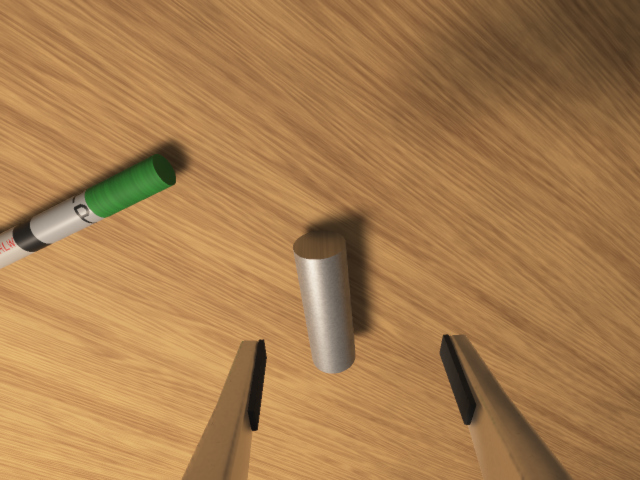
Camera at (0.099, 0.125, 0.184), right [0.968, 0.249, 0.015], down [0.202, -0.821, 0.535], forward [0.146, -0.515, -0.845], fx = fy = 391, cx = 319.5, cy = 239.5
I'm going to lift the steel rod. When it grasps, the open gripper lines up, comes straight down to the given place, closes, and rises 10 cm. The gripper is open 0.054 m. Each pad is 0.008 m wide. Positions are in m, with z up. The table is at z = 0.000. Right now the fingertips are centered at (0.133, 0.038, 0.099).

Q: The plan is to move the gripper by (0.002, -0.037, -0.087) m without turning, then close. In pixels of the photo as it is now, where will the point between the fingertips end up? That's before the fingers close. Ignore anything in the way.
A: (322, 271)

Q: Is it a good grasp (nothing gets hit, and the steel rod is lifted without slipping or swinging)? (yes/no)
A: yes

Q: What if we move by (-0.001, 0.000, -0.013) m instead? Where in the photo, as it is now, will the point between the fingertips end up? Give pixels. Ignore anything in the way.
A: (348, 316)

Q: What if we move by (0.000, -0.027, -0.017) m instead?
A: (328, 359)

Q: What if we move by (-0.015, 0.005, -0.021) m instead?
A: (310, 281)
